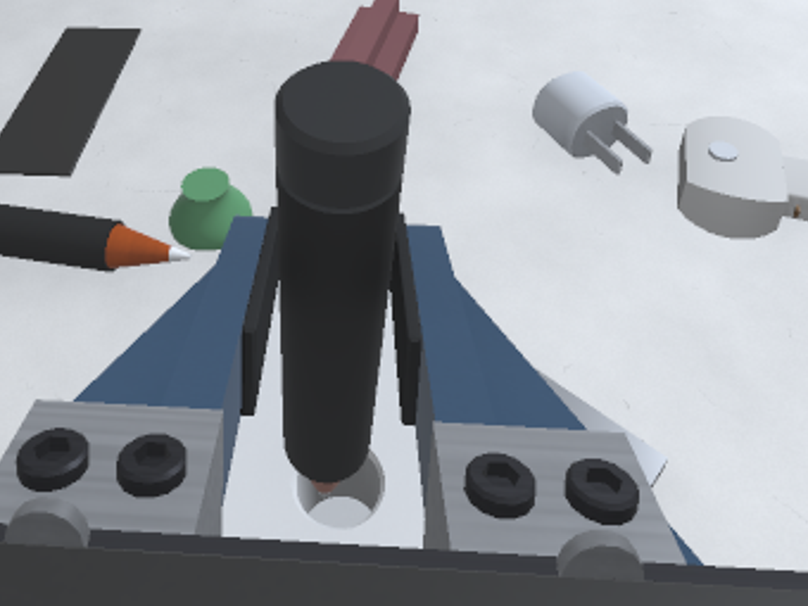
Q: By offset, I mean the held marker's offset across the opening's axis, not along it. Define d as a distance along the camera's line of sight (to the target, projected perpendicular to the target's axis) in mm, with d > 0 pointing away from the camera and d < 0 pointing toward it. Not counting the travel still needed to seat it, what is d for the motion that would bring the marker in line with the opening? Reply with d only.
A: 2.7
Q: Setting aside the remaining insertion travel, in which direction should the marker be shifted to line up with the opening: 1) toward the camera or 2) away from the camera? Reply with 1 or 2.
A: 2
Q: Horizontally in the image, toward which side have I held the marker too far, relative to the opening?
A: The left.
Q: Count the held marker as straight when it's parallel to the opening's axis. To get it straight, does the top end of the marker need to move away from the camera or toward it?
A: Away
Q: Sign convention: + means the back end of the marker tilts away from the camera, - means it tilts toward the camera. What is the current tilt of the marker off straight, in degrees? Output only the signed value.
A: -6
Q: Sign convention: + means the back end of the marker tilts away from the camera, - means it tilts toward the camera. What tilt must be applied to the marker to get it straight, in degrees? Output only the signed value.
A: +6
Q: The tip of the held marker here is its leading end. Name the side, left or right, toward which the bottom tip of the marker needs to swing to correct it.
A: right
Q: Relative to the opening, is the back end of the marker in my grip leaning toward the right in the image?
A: Yes
